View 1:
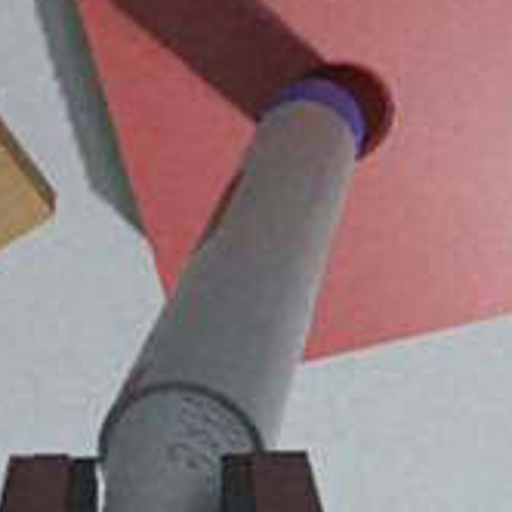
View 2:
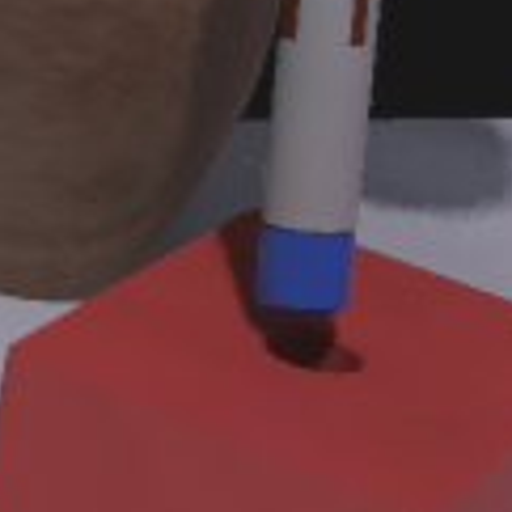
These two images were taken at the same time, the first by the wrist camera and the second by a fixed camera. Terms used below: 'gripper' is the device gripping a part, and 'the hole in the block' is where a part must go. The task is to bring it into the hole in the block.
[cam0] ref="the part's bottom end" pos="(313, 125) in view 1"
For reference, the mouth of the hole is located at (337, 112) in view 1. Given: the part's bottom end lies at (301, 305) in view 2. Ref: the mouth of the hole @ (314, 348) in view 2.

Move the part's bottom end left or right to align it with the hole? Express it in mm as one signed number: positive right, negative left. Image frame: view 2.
4
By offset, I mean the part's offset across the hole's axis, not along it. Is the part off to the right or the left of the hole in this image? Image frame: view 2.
The left
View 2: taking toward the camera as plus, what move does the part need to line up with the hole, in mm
+3 mm
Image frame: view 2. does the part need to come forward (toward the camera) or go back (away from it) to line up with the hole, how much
forward, 3 mm
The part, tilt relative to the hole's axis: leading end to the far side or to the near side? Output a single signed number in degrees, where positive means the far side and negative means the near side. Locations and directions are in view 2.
-11
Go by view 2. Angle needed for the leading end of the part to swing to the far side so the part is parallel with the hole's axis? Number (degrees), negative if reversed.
11
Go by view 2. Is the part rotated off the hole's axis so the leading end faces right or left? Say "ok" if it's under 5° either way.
Right
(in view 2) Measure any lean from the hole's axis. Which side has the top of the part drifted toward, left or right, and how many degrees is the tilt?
Left, 8°
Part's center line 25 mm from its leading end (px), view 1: (295, 171)
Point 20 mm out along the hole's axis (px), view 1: (352, 157)
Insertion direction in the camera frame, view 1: [-0.05, -0.37, 0.93]
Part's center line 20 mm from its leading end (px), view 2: (312, 192)
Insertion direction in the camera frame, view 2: [-0.16, 0.89, 0.44]
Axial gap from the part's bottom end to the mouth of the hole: 6 mm
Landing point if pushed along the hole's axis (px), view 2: (293, 337)
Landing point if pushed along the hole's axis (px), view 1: (309, 112)
